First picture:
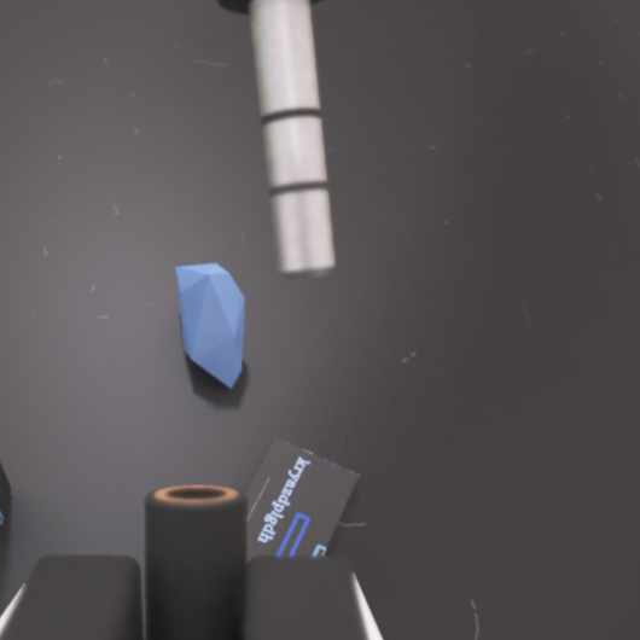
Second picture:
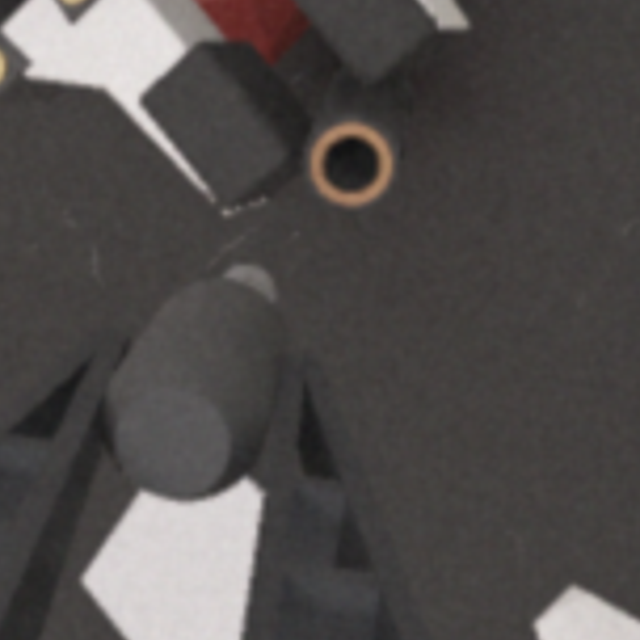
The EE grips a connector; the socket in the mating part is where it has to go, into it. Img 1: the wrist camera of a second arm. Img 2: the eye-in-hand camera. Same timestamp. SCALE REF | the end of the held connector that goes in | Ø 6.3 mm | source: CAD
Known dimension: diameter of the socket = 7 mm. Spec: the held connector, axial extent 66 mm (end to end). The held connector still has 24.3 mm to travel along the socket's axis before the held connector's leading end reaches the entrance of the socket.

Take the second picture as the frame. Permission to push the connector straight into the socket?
Not yet. Tilt the connector's tail end 8 degrees away from the viewer, pivoting on its tip. Shift the connector 6 mm to the right and 11 mm toward the viewer. Then guide it straight in.

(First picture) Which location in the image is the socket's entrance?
[196, 493]

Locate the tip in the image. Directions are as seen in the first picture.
[307, 277]

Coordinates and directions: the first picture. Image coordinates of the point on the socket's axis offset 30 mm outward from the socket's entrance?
[195, 225]

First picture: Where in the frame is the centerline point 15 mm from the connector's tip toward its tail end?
[293, 138]

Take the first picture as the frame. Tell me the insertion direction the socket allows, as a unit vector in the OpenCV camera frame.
[0.00, 1.00, 0.06]

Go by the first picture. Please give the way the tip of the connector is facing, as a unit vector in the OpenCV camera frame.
[0.12, 0.98, 0.13]

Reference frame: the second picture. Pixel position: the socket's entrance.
[351, 164]

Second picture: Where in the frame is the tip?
[247, 293]

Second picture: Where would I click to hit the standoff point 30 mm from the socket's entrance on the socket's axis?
[330, 233]

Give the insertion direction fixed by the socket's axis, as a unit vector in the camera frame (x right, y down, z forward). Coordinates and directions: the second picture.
[0.17, -0.40, 0.90]

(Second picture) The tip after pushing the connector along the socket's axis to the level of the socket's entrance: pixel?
[271, 232]

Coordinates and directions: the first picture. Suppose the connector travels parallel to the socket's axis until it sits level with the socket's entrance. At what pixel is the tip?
[306, 494]
